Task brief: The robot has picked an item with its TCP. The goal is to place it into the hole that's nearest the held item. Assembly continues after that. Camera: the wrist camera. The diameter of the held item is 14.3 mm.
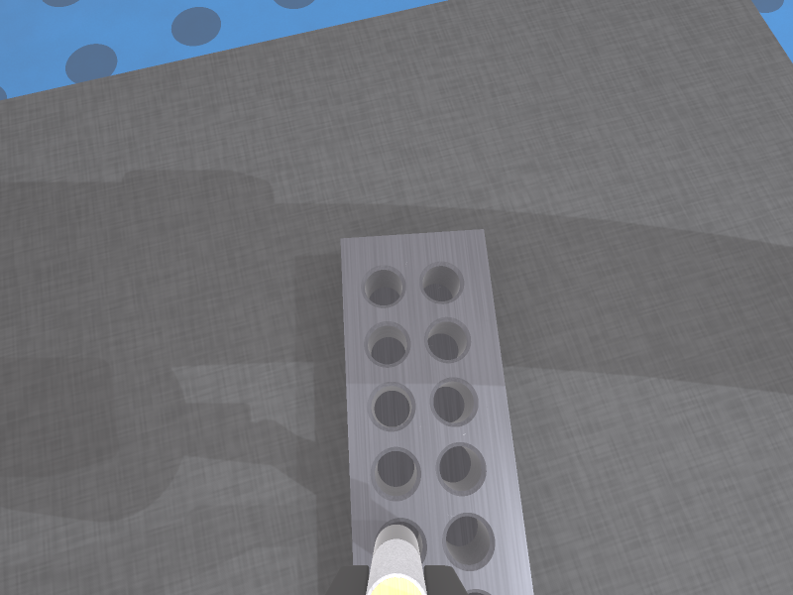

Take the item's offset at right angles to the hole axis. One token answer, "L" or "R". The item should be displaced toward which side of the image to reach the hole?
R

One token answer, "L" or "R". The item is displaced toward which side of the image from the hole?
L

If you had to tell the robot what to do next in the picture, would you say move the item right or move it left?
I'd say move it right.

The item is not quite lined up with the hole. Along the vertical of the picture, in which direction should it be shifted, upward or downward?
Downward
